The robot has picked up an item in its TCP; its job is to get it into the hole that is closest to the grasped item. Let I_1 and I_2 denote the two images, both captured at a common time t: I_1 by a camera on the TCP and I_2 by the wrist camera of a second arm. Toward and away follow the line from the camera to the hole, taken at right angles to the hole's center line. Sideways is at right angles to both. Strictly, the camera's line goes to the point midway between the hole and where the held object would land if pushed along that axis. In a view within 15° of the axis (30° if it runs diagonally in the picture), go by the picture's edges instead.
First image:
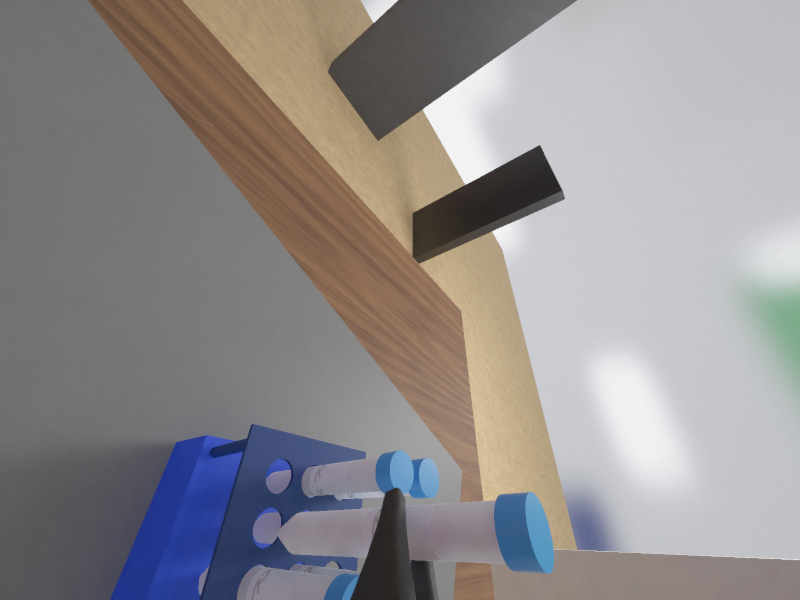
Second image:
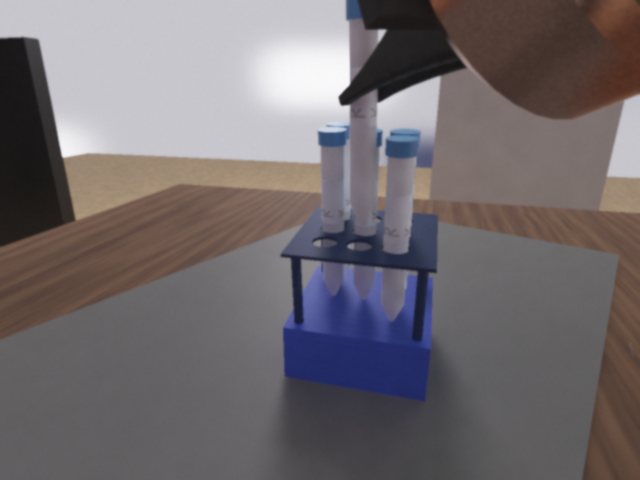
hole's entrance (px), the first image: (268, 527)
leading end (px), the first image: (281, 532)
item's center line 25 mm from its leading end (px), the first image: (327, 532)
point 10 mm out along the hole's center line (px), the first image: (284, 527)
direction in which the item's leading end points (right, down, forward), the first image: [-0.78, 0.38, 0.49]
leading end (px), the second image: (362, 225)
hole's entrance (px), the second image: (359, 244)
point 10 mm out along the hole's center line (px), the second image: (359, 225)
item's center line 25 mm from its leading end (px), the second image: (363, 172)
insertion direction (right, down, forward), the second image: [0.02, 0.91, 0.41]
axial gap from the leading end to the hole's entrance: 10.8 mm
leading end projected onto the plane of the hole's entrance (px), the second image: (362, 246)
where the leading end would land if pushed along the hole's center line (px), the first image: (264, 532)

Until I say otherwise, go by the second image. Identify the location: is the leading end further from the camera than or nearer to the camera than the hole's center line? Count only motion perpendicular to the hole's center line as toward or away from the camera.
nearer

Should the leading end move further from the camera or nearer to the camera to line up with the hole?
further

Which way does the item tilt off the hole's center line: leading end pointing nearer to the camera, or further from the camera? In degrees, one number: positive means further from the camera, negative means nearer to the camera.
-1

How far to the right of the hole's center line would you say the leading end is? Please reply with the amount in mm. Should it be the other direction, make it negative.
1.3

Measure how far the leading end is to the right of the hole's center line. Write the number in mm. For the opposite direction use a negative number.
1.3

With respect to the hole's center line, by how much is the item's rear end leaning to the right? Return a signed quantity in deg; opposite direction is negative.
-1
